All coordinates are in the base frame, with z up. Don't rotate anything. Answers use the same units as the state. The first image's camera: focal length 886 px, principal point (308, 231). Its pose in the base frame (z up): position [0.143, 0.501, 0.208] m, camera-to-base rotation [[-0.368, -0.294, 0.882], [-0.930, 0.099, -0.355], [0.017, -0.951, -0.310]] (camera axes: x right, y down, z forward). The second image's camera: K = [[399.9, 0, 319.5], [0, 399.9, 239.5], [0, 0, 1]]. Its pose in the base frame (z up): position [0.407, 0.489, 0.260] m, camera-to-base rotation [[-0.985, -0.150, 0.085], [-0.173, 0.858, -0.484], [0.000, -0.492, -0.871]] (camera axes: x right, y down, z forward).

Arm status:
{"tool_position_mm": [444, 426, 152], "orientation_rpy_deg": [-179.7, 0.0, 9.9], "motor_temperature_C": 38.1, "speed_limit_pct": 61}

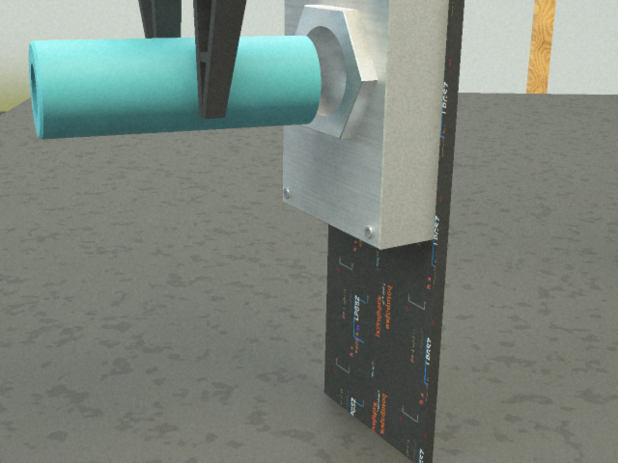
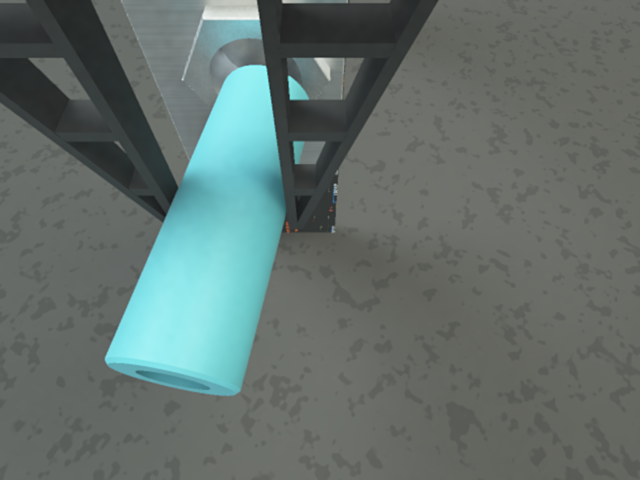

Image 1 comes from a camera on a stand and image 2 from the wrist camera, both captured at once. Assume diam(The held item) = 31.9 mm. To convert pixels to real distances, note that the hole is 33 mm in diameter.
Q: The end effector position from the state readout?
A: [444, 426, 152]
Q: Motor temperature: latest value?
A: 38.1 C
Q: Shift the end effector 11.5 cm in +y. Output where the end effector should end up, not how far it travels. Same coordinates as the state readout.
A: [444, 541, 152]
